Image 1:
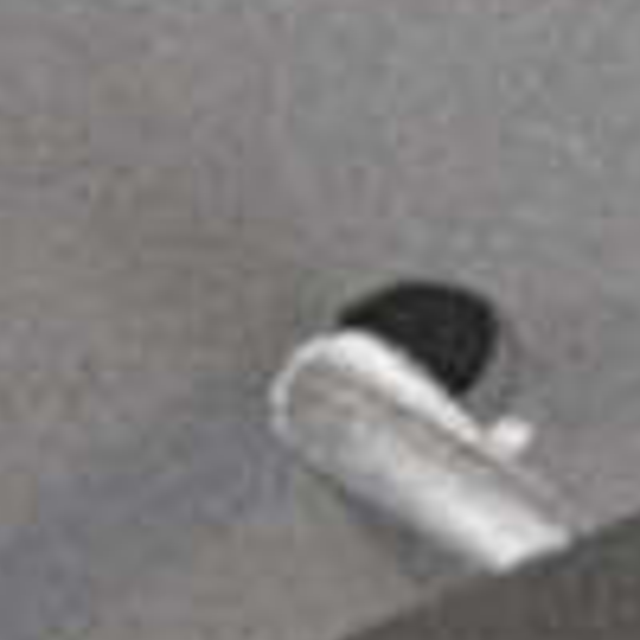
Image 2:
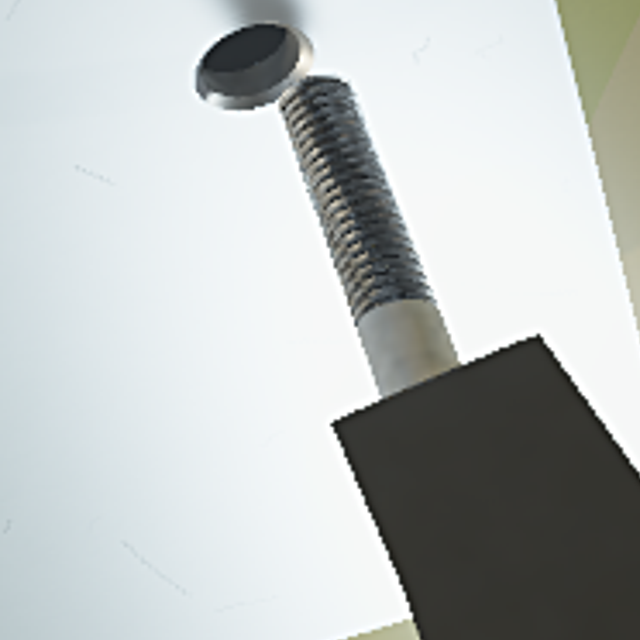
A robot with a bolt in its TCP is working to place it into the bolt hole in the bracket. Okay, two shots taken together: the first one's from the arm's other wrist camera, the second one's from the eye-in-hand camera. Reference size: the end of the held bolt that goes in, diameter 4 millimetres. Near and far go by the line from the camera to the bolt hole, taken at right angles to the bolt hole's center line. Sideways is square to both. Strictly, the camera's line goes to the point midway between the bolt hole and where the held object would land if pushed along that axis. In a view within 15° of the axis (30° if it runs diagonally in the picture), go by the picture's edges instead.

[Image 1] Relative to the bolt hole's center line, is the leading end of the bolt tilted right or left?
left
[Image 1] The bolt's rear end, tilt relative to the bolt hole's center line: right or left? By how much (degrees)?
right, 6.8°
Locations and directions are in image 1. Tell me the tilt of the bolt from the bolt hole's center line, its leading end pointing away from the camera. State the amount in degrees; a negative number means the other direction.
5.5
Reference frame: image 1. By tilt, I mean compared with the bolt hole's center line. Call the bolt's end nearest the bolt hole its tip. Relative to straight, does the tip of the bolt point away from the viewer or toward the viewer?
away
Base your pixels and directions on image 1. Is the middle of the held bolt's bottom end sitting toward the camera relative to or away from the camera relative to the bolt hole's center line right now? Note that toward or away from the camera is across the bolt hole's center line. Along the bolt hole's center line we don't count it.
toward
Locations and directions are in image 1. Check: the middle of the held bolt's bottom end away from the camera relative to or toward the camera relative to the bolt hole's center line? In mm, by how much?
toward, 1.7 mm
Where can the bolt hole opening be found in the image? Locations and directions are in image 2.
(254, 67)
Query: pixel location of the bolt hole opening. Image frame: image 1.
(425, 381)
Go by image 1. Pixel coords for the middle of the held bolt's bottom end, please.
(346, 402)
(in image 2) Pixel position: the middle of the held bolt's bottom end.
(314, 94)
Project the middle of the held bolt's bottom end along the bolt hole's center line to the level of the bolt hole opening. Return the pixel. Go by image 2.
(301, 69)
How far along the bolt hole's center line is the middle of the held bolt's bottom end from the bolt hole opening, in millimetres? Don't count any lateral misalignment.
1.9 mm
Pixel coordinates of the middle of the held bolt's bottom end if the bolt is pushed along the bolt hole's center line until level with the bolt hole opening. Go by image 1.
(325, 366)
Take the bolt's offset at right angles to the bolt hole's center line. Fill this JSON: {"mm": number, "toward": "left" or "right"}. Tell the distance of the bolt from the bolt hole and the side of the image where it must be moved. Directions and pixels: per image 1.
{"mm": 2.0, "toward": "right"}
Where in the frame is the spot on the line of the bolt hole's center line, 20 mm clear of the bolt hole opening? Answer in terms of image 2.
(414, 385)
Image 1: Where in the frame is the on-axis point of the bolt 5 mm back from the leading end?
(420, 477)
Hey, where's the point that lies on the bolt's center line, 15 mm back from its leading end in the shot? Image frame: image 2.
(411, 355)
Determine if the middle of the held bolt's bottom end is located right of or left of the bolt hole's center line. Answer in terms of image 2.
right
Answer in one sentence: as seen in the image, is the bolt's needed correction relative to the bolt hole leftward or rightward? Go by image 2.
Its needed correction is leftward.
